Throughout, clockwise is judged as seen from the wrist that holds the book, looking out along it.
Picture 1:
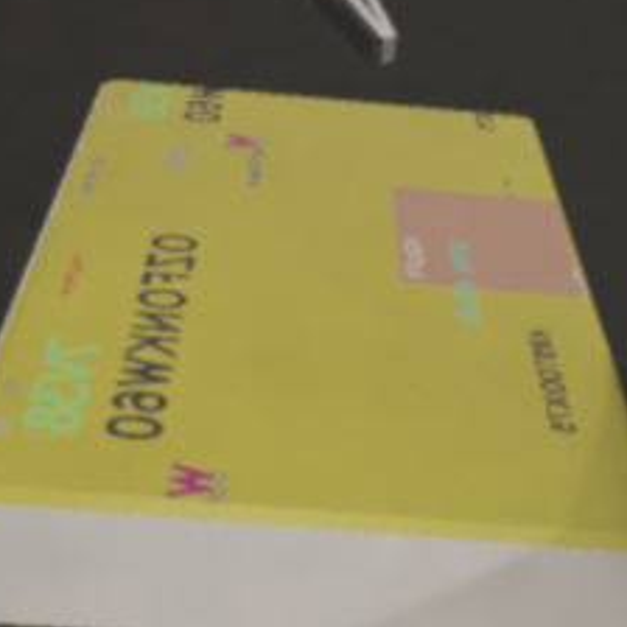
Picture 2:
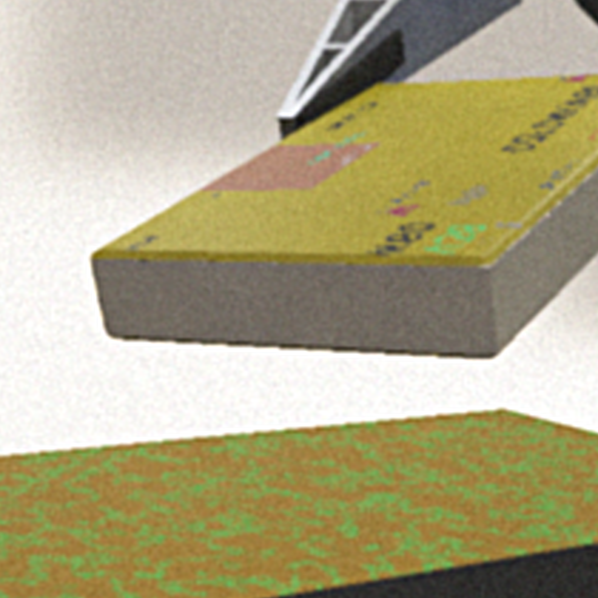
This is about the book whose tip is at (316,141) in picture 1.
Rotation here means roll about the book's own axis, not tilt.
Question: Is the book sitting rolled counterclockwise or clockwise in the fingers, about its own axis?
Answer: Clockwise
